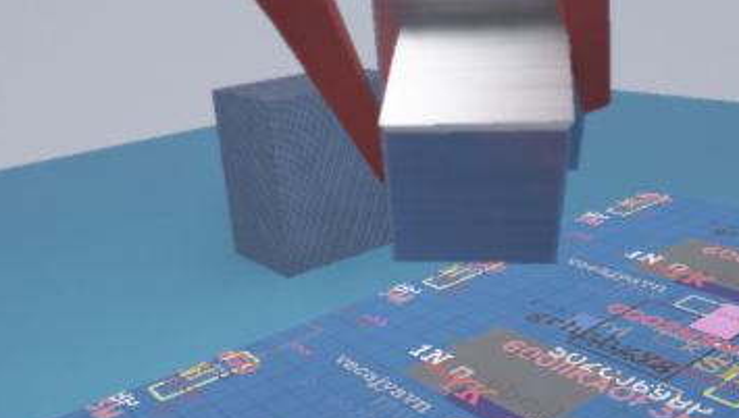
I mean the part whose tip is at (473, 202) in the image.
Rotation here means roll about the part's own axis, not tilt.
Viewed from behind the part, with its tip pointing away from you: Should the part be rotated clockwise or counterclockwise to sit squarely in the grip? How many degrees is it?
16 degrees clockwise

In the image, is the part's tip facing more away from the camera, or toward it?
toward

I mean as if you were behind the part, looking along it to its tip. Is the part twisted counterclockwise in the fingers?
yes

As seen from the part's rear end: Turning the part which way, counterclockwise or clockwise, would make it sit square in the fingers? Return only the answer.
clockwise
